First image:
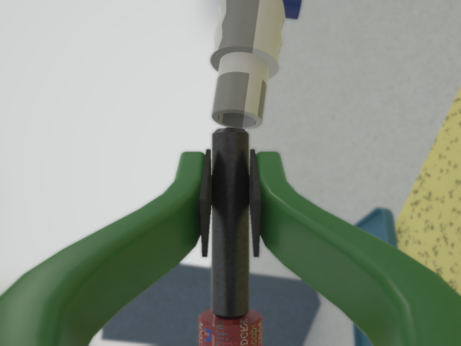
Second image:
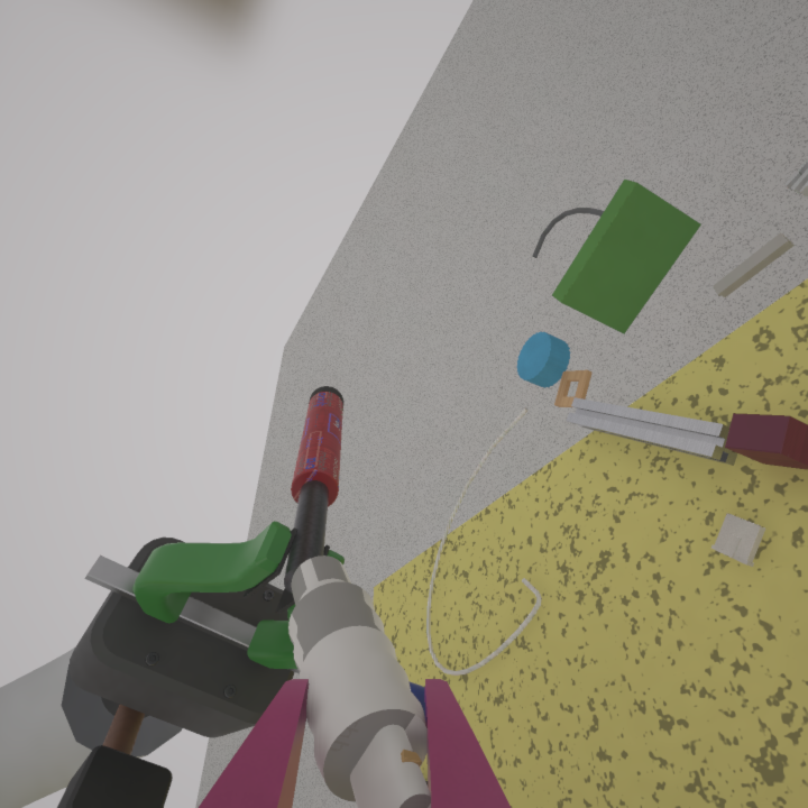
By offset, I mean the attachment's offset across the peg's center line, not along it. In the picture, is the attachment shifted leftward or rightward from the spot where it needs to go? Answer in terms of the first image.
It's shifted rightward.
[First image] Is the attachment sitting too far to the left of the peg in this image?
No
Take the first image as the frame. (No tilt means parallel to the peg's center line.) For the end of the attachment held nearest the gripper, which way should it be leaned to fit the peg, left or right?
left
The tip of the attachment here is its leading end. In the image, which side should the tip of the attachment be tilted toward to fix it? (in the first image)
Right
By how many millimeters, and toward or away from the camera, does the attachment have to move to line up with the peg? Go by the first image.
6.8 mm toward the camera.
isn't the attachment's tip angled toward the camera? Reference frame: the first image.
yes
